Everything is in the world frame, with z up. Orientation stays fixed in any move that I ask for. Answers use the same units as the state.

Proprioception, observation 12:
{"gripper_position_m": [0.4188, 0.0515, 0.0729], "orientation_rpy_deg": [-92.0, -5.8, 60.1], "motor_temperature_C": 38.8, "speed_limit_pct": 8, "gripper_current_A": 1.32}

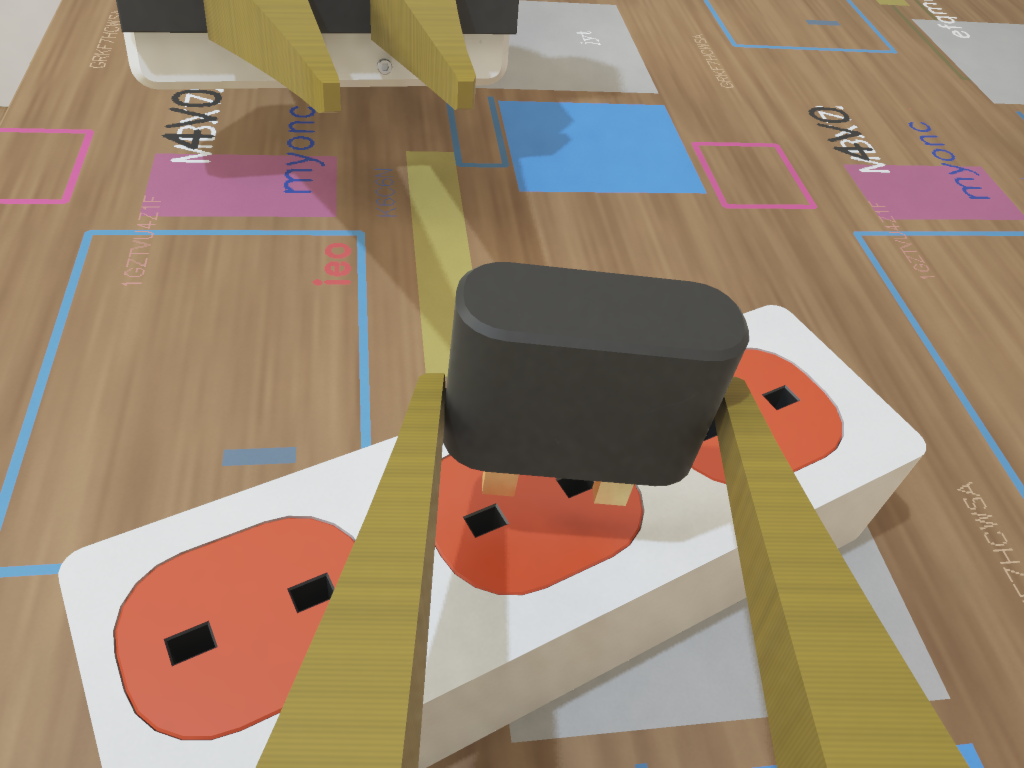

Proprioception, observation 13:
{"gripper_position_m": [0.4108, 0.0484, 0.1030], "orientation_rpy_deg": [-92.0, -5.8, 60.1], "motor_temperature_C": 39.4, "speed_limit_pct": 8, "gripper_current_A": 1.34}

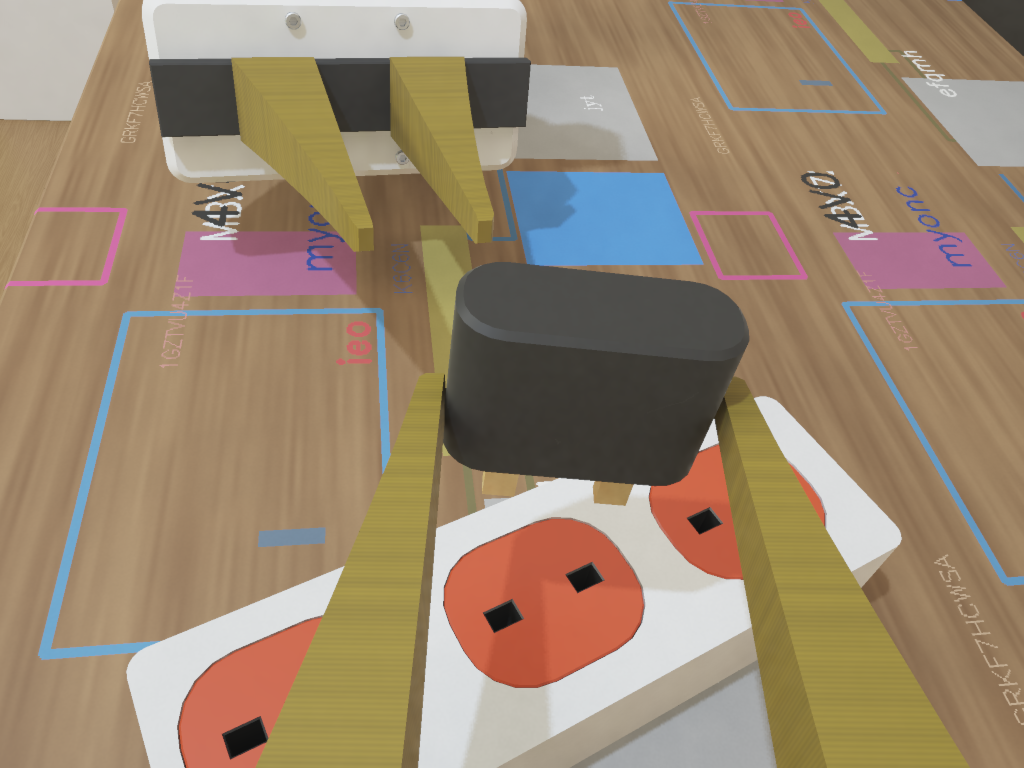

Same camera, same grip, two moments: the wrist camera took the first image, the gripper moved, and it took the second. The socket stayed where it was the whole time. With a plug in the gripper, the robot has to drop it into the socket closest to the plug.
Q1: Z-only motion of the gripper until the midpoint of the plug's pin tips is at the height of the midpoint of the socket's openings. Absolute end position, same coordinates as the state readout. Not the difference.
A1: [0.4108, 0.0484, 0.0648]
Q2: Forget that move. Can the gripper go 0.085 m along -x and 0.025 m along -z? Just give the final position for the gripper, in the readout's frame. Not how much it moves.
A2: [0.3258, 0.0484, 0.0780]
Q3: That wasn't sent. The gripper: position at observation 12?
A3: [0.4188, 0.0515, 0.0729]
